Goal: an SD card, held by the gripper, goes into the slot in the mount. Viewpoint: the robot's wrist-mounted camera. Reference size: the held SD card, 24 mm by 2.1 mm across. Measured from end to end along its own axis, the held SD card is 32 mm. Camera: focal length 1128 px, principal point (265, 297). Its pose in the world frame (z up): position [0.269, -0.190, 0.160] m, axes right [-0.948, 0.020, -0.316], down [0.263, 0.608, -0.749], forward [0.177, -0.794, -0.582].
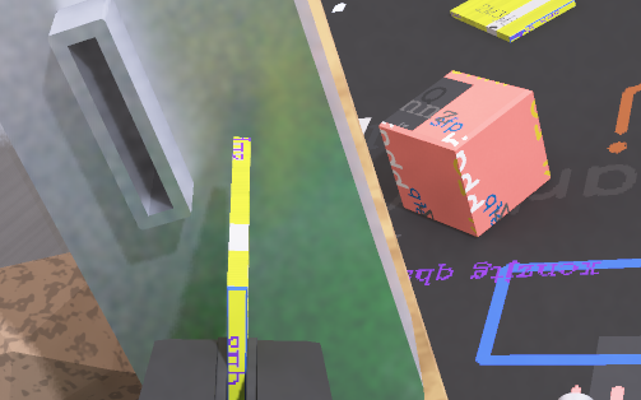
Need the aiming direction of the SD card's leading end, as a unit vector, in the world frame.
[-0.01, -1.00, -0.02]
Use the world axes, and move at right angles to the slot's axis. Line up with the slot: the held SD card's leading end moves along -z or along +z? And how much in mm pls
16 mm +z
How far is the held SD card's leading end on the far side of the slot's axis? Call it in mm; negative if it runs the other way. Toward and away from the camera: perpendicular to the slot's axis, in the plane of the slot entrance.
10
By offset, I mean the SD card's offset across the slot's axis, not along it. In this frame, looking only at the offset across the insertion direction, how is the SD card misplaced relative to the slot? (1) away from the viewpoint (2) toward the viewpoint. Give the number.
1
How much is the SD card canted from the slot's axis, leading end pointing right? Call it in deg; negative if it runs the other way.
0
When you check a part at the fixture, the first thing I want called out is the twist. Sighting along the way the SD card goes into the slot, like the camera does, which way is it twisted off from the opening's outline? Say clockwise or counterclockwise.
clockwise
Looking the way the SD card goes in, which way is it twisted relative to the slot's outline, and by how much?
Clockwise, 20°
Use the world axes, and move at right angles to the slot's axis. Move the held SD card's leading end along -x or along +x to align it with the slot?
+x
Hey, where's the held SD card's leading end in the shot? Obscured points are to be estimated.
(241, 217)
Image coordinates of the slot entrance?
(123, 131)
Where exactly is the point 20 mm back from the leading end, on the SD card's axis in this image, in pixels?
(238, 310)
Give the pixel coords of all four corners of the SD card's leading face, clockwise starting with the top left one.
(233, 136), (250, 136), (248, 291), (233, 290)
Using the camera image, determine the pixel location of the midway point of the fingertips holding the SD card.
(237, 355)
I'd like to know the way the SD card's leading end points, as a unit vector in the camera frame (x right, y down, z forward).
[0.00, -0.60, 0.80]
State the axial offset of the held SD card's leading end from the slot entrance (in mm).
1
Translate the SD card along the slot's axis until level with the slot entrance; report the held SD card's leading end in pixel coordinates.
(241, 212)
